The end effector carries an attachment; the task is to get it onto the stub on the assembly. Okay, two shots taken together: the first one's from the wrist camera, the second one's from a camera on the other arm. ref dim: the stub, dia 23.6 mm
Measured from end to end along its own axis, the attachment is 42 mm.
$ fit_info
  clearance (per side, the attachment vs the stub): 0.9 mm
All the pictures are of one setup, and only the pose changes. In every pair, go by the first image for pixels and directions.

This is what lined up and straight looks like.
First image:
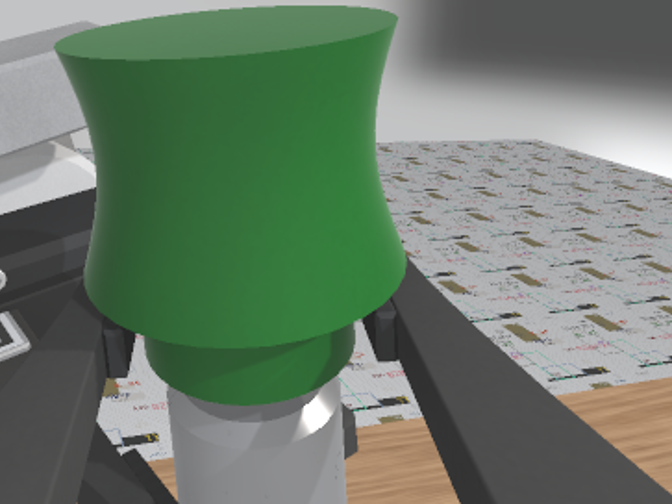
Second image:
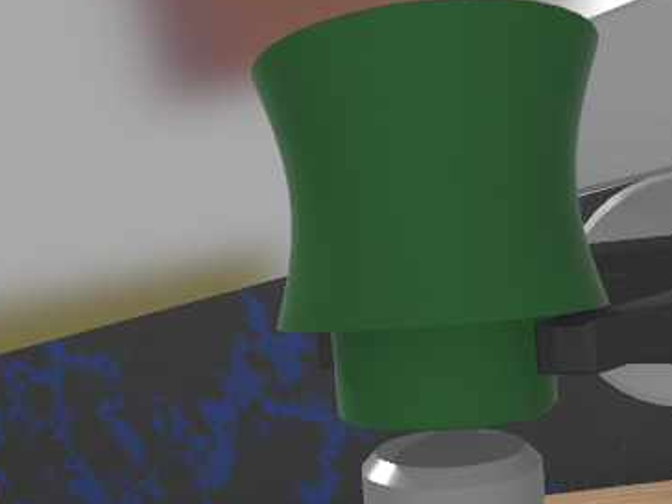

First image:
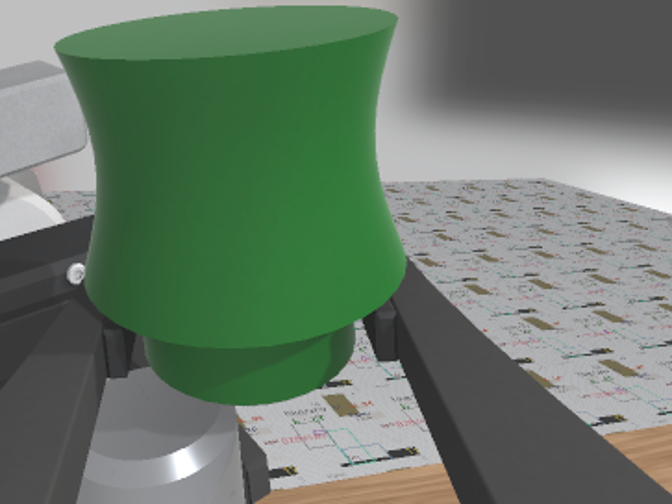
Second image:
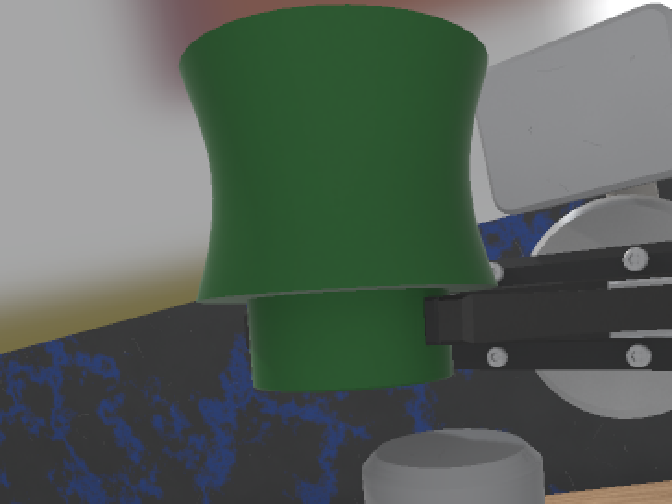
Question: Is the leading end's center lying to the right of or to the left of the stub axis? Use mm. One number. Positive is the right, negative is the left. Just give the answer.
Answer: 14
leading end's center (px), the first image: (248, 334)
